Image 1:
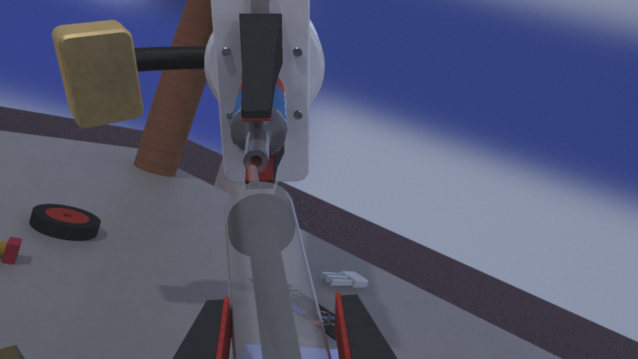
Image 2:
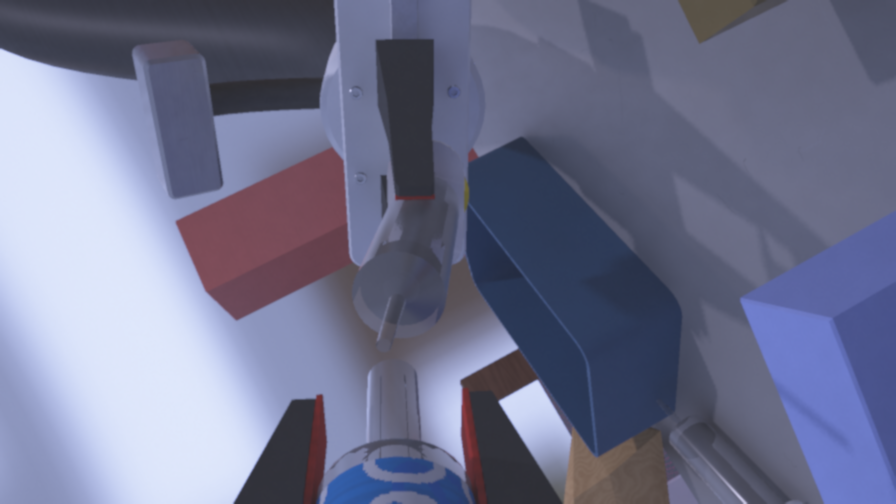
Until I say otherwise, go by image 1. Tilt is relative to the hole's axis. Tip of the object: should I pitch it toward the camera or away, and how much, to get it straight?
Away, 7°

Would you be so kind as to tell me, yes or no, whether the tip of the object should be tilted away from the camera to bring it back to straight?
Yes

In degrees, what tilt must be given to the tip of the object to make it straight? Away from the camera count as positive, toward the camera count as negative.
+7°

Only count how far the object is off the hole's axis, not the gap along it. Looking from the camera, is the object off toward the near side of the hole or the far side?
Near side

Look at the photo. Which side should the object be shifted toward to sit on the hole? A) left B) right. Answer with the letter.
B

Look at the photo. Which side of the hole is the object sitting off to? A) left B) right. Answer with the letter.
A

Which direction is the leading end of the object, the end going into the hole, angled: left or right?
left
